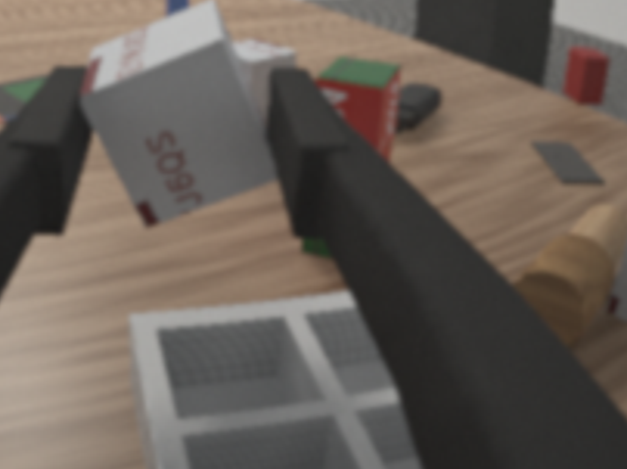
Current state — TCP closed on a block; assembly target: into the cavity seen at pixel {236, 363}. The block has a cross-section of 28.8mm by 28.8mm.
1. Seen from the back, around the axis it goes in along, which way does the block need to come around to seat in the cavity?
Counterclockwise
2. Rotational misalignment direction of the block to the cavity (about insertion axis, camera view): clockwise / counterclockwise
clockwise
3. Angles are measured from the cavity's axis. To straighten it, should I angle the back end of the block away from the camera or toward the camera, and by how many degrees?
Away from the camera, 5 degrees
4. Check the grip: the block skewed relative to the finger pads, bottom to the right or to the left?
right
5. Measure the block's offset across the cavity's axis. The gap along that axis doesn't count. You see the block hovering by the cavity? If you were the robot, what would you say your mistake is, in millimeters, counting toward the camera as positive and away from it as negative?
-24 mm
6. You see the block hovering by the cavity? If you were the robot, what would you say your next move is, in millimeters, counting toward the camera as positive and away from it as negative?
+24 mm
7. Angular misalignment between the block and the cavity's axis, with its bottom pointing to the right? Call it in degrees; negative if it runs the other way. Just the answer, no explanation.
23
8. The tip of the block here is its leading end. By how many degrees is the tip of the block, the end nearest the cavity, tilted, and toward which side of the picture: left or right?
23° to the right
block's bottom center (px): [209, 171]
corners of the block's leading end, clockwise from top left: [150, 164], [264, 119], [280, 179], [145, 229]
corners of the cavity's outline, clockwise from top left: [155, 328], [284, 315], [326, 399], [177, 419]
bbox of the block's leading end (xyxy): [145, 119, 280, 229]
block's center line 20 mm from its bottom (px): [172, 91]
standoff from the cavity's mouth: 33 mm
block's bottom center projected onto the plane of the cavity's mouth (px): [205, 298]
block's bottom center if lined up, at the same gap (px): [245, 225]
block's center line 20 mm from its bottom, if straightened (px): [211, 82]
